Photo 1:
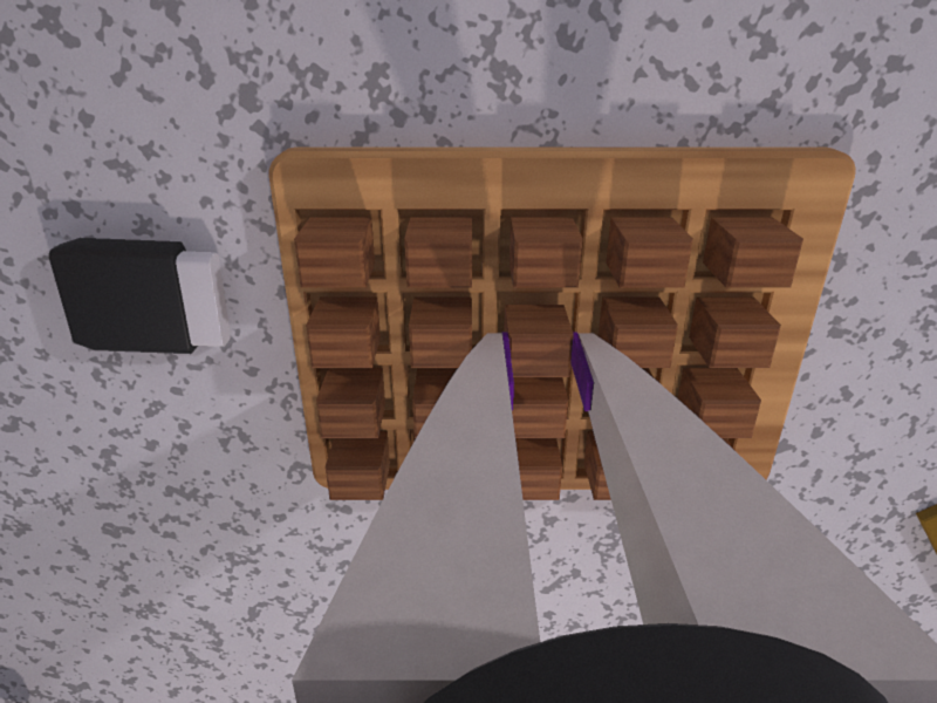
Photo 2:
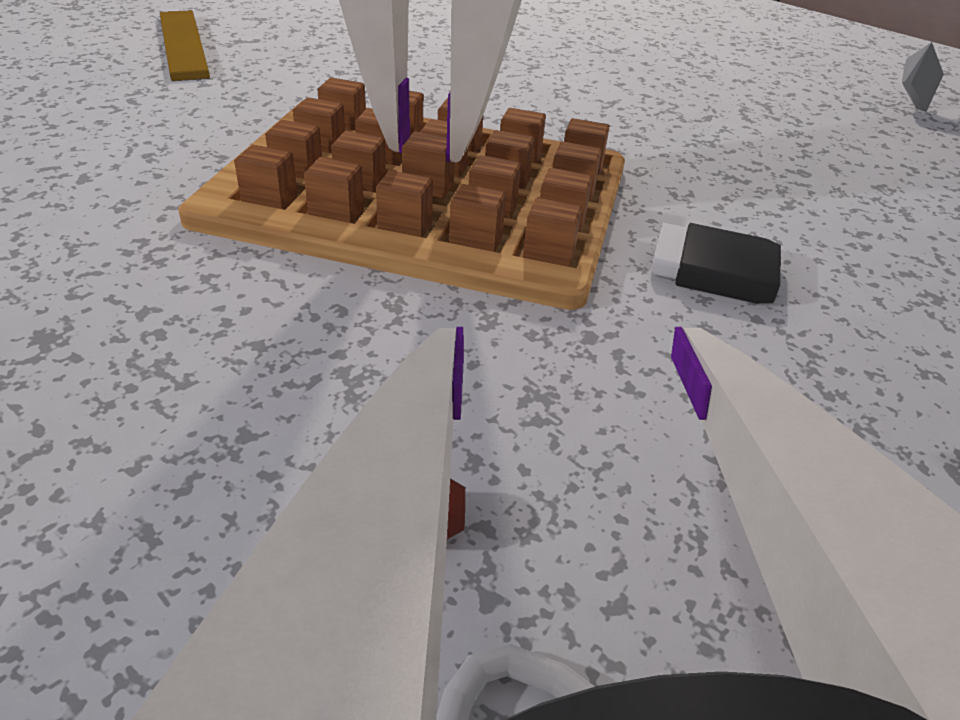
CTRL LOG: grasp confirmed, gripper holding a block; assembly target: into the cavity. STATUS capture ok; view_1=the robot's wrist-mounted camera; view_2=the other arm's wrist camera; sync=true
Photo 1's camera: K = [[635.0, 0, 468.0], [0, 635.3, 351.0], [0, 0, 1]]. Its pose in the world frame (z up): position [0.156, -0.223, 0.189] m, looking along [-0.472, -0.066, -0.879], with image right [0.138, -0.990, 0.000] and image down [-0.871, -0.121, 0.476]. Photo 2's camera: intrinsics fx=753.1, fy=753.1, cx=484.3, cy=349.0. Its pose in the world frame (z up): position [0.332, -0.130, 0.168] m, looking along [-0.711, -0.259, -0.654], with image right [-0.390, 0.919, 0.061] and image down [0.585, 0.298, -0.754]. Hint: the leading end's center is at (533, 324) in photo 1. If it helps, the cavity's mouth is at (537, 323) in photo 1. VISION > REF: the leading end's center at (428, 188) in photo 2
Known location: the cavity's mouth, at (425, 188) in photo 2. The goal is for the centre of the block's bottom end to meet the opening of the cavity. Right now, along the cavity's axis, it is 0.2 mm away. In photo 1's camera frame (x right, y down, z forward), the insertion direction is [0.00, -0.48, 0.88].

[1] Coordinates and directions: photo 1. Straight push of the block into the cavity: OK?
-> Yes. It's lined up and straight, so guide it straight in.
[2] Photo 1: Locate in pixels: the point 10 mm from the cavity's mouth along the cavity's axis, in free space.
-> (540, 337)
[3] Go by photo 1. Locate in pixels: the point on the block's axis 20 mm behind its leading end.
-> (539, 354)
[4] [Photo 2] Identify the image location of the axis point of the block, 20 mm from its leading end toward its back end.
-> (428, 145)
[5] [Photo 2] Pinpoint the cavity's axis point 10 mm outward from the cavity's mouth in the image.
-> (425, 167)
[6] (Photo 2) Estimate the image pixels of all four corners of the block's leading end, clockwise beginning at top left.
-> (414, 178), (451, 185), (442, 199), (405, 191)
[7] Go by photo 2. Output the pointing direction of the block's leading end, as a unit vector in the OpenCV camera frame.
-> [-0.06, 0.75, 0.65]
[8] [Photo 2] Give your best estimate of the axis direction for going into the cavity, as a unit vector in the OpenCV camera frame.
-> [-0.06, 0.75, 0.65]
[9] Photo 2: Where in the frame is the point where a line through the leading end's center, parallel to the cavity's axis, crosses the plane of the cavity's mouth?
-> (428, 188)
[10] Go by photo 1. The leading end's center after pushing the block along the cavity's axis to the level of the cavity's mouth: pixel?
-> (533, 323)
